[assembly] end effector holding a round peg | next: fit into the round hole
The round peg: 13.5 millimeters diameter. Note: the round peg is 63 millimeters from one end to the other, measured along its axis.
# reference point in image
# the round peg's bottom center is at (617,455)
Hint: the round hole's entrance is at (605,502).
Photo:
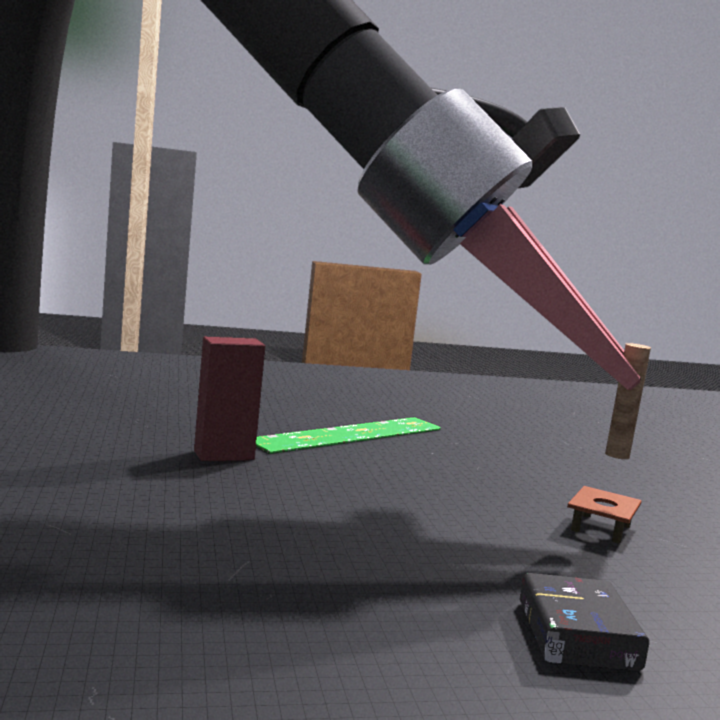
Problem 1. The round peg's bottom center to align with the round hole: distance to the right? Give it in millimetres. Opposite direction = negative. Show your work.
Bottom at (617,455), round hole at (605,502)
Gap along the axis ≈ 28.9 mm
Pushed straight in, it lands at (608,504)
Its miss has a component of 3.7 px to the right
Scale that way ≈ 1.84 px/mm
Offset = 3.7 / 1.84 = 2.0 mm
So: -2.0
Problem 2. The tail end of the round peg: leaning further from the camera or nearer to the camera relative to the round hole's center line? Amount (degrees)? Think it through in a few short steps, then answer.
If it were straight, the round peg would be seen about 76° from end-on
It's seen about 76° from end-on
Its tail end leans 76 - 76 = 0°
So: 0 degrees
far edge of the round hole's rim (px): (606,498)
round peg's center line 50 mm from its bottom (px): (633,369)
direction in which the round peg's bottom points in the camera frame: [-0.13, 0.98, 0.16]
